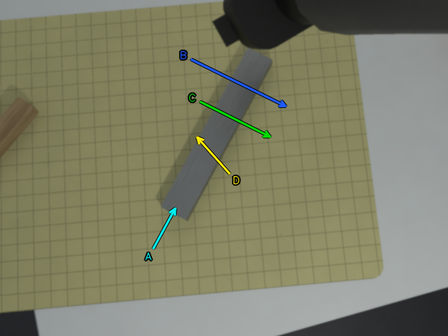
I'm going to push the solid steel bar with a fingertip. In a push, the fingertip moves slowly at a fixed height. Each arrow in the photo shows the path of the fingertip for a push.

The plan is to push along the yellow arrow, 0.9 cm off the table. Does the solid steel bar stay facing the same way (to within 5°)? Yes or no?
No
